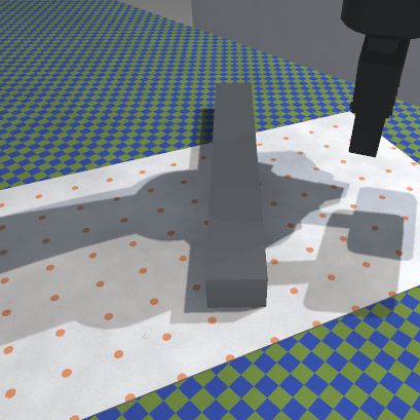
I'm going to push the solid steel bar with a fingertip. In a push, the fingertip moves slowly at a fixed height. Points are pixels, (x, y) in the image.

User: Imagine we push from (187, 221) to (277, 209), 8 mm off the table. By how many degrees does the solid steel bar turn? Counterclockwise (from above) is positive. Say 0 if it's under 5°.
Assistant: 24
